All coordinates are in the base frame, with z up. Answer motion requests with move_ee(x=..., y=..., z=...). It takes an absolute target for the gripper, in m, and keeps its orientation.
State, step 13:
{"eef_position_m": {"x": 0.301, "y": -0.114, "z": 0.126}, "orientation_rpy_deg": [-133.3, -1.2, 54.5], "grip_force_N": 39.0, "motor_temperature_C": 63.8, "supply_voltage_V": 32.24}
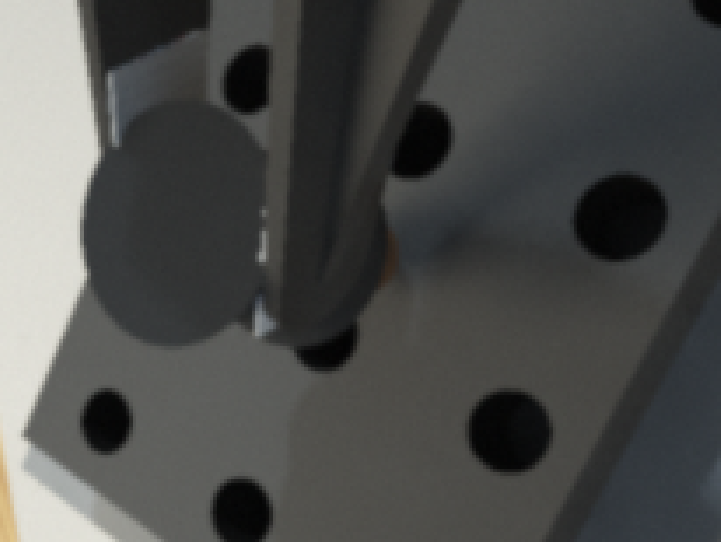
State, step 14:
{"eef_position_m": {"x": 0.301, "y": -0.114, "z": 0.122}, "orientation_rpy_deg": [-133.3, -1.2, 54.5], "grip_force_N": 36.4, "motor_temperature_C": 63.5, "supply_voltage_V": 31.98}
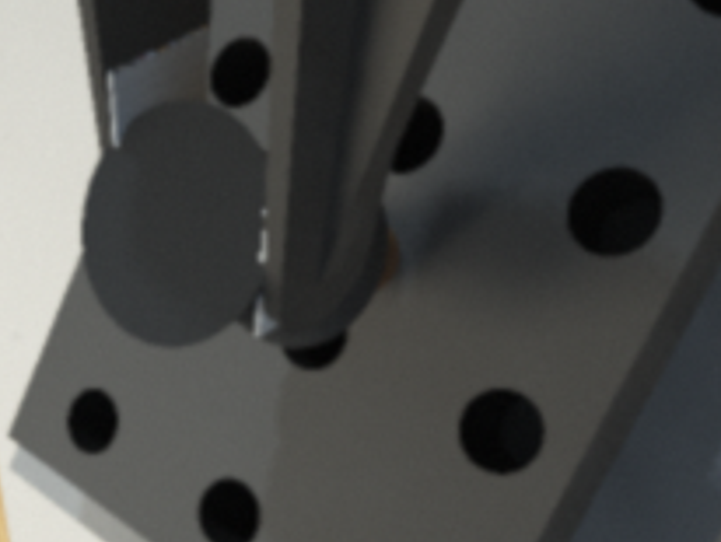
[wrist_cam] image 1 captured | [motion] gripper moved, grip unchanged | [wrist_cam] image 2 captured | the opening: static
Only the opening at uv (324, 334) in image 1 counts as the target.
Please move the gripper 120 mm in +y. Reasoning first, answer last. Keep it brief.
Now at {"x": 0.301, "y": -0.114, "z": 0.122}
Move by {"x": 0.000, "y": 0.120, "z": 0.000}
x: 0.301 + 0.000 = 0.301
y: -0.114 + 0.120 = 0.006
z: 0.122 + 0.000 = 0.122
Final answer: move_ee(x=0.301, y=0.006, z=0.122)

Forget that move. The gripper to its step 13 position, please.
move_ee(x=0.301, y=-0.114, z=0.126)
